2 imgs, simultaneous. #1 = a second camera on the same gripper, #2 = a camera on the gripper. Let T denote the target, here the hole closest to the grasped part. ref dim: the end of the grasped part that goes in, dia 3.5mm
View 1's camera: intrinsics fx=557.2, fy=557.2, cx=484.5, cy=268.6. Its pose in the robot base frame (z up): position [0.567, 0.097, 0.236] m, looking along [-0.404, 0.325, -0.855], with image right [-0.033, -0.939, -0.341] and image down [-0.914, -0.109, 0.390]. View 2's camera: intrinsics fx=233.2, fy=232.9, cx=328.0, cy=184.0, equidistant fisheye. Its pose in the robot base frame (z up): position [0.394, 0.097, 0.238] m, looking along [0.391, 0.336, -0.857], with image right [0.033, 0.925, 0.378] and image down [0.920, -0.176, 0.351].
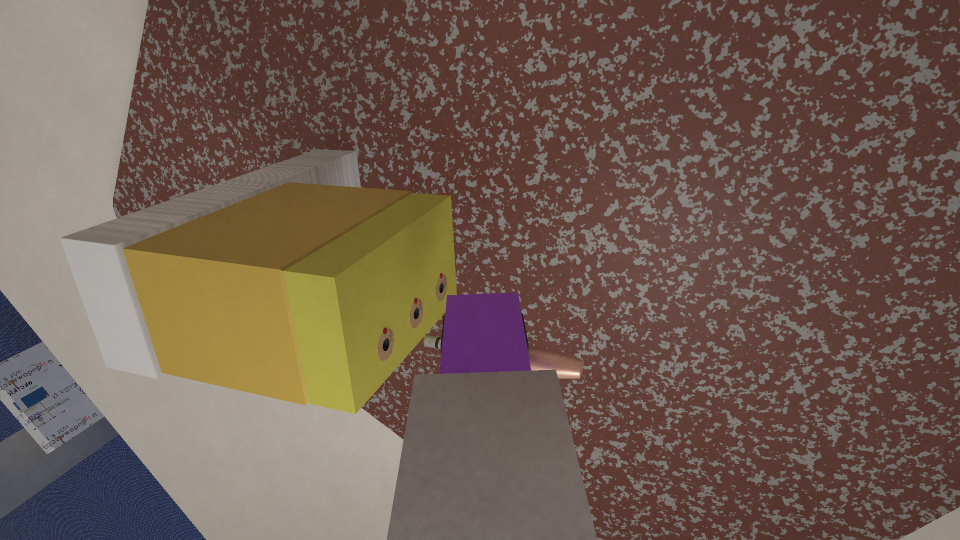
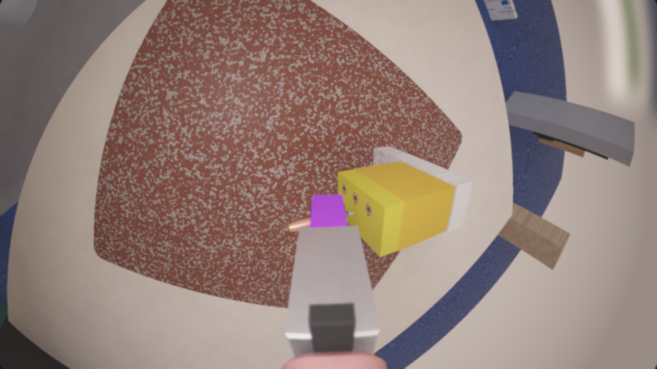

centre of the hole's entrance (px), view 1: x=386, y=344
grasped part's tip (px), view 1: x=425, y=340
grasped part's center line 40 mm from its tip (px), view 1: x=553, y=363
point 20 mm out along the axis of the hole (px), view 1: x=446, y=354
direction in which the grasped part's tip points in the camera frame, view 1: [-0.93, -0.12, 0.34]
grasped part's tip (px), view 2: x=352, y=212
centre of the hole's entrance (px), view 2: x=368, y=209
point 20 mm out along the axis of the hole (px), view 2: x=344, y=215
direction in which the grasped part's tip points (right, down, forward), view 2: [0.92, -0.18, 0.35]
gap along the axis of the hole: 12 mm
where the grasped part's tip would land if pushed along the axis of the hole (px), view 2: x=366, y=209
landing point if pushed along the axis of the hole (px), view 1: x=391, y=334
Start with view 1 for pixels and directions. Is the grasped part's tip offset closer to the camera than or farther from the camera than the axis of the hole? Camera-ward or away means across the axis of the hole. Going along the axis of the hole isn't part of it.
farther
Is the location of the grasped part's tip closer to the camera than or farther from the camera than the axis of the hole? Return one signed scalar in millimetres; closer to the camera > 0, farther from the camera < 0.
-2
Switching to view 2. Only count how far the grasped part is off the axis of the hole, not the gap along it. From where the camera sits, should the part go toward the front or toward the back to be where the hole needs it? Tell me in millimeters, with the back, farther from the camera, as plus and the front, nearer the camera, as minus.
-4 mm
